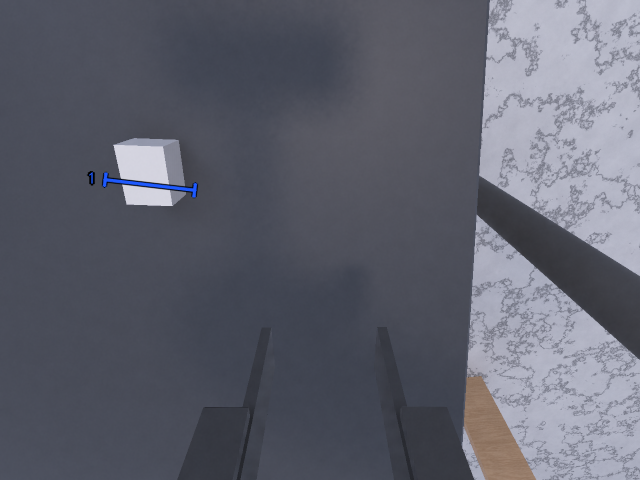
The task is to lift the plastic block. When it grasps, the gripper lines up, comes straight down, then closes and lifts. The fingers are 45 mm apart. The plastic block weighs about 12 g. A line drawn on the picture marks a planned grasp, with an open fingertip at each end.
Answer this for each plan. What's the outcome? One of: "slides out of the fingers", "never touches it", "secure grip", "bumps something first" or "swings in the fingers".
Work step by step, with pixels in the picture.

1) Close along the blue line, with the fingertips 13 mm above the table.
Open fingertips: (105, 179) and (194, 190)
Way in: clear.
The fingers overlap it by 6 mm from their tips.
Width at the pads: 23 mm
Once gripped, the pads press on it head-on.
Weight: about 12 g
Center of mass: (153, 171), 6 mm horizontally from the middle of where it's gripped
The pads can hold that.
Answer: secure grip
